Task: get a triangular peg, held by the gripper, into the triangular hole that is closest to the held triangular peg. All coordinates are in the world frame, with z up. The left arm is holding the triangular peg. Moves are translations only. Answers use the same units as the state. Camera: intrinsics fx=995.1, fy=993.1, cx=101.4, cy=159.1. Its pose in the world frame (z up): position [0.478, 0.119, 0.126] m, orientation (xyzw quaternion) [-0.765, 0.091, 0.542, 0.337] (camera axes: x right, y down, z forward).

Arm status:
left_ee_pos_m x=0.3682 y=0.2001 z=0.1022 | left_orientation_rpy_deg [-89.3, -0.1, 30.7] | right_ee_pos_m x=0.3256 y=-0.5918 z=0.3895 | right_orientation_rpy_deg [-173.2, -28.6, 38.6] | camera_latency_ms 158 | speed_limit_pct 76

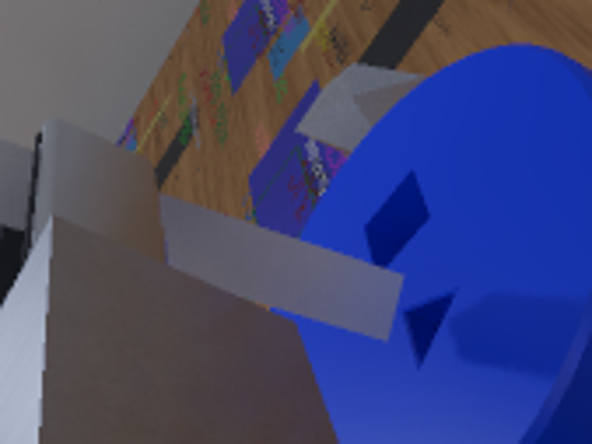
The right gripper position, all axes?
x=0.3256 y=-0.5918 z=0.3895

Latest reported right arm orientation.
[-173.2, -28.6, 38.6]

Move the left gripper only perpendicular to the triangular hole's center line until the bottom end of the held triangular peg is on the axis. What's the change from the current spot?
x=-0.0003 y=0.0008 z=0.0000

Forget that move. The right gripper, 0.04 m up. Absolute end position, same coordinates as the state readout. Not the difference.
x=0.3256 y=-0.5918 z=0.4295
